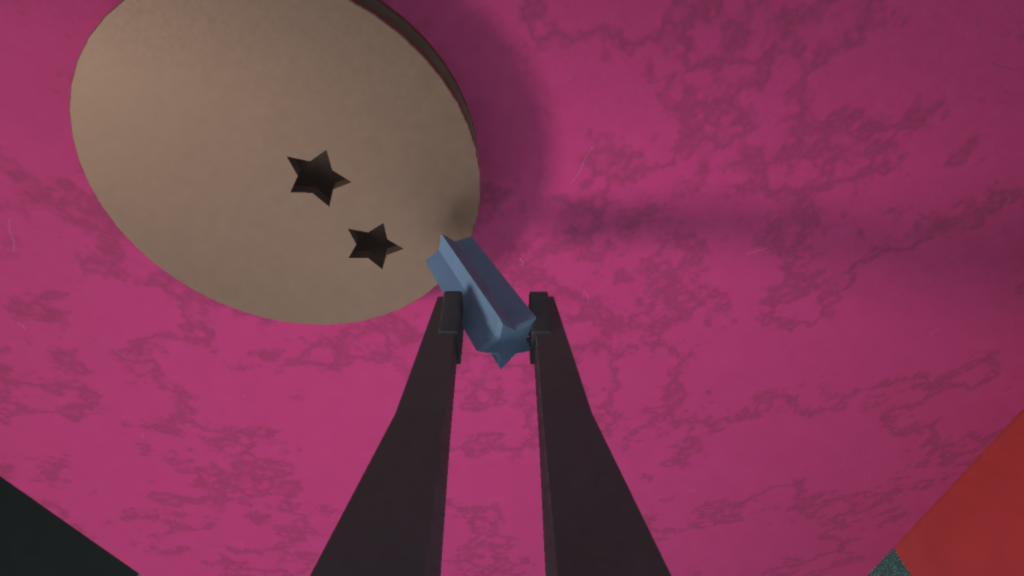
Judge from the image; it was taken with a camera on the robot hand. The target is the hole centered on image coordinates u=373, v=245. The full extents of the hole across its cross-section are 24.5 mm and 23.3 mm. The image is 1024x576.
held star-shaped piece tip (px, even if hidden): (450, 253)
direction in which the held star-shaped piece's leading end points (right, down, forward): [-0.40, -0.50, 0.77]
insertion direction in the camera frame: [-0.09, -0.63, 0.77]
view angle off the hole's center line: 36°
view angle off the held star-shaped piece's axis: 33°
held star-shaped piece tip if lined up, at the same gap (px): (370, 258)
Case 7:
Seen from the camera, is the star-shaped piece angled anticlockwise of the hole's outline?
No
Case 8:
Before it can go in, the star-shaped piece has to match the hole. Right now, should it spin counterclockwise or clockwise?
counterclockwise
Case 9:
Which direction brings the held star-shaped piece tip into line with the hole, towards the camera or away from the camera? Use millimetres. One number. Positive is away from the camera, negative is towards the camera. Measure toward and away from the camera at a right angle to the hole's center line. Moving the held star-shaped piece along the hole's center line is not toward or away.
7.3
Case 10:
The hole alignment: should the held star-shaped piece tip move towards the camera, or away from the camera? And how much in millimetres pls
away, 7.3 mm
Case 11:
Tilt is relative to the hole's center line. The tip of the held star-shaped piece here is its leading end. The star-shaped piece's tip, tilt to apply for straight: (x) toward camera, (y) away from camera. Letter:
x
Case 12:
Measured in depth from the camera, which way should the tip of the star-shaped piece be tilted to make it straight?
Toward the camera
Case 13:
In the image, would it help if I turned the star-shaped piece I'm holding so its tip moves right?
Yes
